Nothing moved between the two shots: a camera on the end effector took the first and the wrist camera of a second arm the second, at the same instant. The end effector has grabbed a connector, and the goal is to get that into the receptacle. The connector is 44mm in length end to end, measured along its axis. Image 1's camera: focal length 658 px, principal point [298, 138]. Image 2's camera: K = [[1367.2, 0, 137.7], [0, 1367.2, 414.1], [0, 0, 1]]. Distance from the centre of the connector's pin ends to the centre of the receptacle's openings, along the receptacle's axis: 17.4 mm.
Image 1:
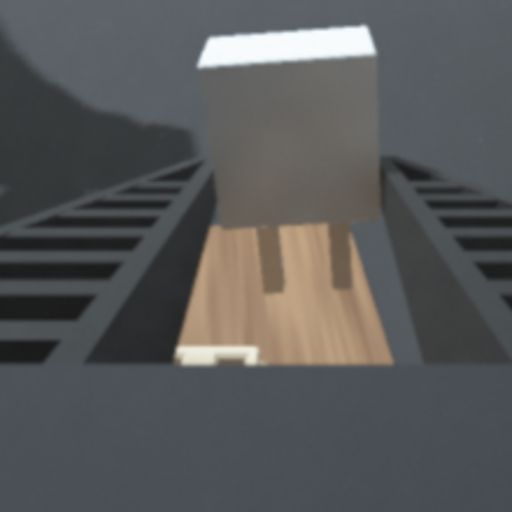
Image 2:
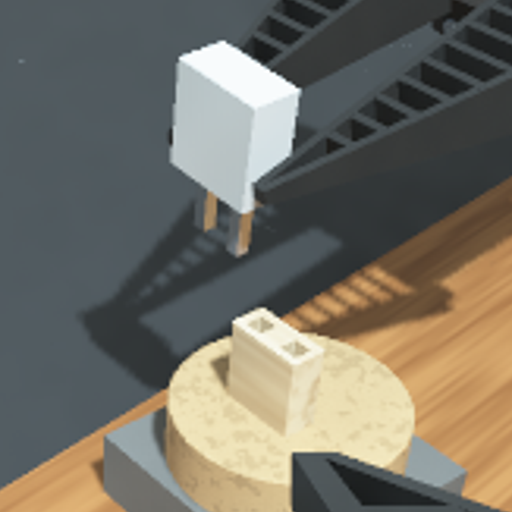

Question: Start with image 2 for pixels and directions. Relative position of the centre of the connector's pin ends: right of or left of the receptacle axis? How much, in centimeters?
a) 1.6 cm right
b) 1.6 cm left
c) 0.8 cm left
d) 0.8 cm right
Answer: b

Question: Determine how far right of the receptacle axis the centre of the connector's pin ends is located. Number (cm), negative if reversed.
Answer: -1.6

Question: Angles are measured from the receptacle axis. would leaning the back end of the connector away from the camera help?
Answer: yes

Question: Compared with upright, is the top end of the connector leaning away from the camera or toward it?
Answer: toward

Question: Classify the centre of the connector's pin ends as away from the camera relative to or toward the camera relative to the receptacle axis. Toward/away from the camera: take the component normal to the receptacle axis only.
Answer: away

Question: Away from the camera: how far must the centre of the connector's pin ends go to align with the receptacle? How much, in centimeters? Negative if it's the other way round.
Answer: -1.3

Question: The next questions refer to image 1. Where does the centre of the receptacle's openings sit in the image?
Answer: [198, 366]

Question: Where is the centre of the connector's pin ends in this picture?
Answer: [308, 285]

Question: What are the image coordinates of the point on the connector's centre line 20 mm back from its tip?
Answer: [299, 186]

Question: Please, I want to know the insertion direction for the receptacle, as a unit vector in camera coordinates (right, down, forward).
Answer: [0.00, 0.88, 0.47]

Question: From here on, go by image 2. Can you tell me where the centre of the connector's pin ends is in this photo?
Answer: [220, 238]

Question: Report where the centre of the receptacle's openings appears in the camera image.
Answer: [278, 334]

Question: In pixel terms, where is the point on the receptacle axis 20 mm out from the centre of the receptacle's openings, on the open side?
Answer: [286, 263]

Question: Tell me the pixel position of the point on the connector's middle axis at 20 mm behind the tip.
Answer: [228, 167]

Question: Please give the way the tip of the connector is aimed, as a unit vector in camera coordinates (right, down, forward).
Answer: [-0.05, 0.72, 0.69]

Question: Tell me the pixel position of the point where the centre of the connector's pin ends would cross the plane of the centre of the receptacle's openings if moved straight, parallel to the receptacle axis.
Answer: [215, 298]

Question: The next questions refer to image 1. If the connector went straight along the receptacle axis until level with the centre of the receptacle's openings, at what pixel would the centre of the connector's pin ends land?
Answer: [307, 356]
